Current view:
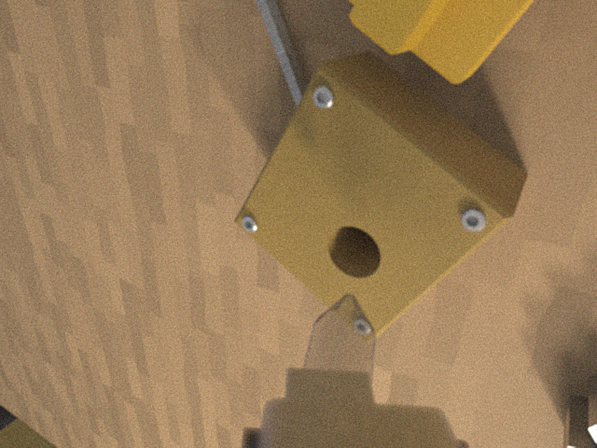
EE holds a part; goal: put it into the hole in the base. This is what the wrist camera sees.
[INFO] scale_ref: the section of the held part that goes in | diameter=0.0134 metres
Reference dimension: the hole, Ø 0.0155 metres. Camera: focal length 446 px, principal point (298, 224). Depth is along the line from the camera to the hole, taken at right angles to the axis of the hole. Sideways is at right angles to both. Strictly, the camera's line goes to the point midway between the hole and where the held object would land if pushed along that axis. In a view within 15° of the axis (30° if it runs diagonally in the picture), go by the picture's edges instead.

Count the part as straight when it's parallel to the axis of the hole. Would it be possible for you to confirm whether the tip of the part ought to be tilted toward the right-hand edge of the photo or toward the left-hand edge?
It ought to be tilted toward the right-hand edge.
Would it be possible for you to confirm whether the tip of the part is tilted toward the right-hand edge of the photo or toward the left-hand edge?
It is tilted toward the left-hand edge.
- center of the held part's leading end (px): (349, 299)
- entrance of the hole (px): (353, 252)
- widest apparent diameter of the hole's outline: 58 px
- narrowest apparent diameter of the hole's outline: 46 px
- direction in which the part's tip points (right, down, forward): [0.20, -0.47, 0.86]
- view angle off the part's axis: 38 deg
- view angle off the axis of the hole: 37 deg
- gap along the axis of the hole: 17.1 mm
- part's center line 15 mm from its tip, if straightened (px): (319, 336)
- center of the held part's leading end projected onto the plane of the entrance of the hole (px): (376, 265)
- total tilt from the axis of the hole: 19 deg
